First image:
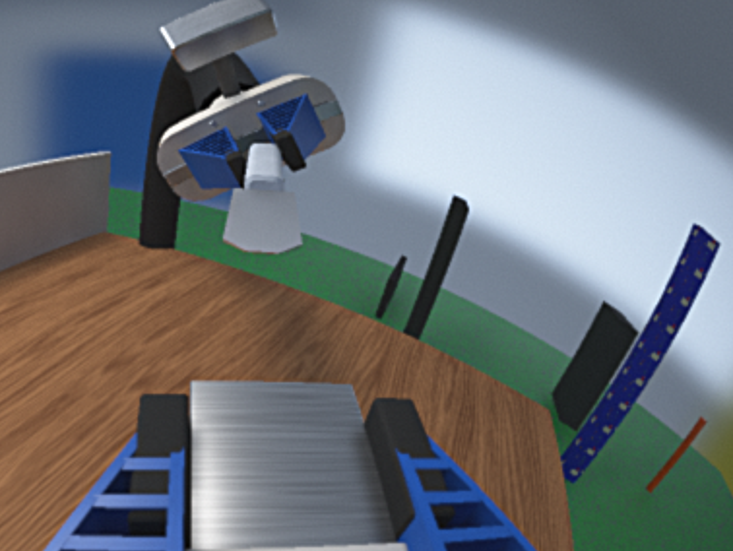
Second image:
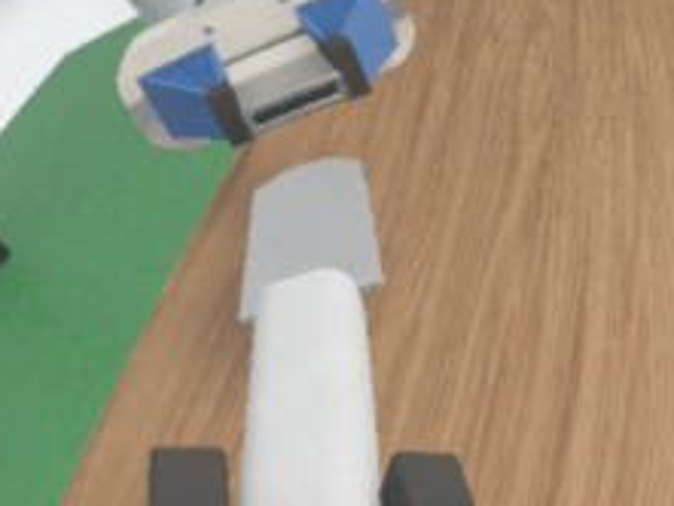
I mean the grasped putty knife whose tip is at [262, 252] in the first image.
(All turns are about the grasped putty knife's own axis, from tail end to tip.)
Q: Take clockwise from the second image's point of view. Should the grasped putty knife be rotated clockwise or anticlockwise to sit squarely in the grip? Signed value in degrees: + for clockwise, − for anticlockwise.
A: 27

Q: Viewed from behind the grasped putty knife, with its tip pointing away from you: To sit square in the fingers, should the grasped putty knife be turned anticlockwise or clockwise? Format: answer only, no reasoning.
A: Clockwise

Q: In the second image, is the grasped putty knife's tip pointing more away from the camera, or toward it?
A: Away
